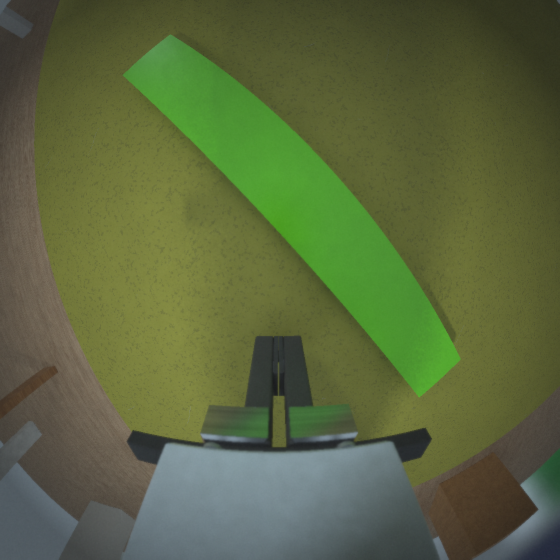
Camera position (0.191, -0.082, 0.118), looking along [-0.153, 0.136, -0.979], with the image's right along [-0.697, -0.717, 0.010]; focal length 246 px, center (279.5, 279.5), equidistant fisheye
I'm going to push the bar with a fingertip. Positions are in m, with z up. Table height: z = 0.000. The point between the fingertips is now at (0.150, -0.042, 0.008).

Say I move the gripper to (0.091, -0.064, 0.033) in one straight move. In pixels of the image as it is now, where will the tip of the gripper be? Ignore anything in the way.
(393, 411)

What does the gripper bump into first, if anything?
Nothing

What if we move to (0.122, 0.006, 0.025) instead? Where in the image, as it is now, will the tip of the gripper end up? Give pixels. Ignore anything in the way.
(251, 442)
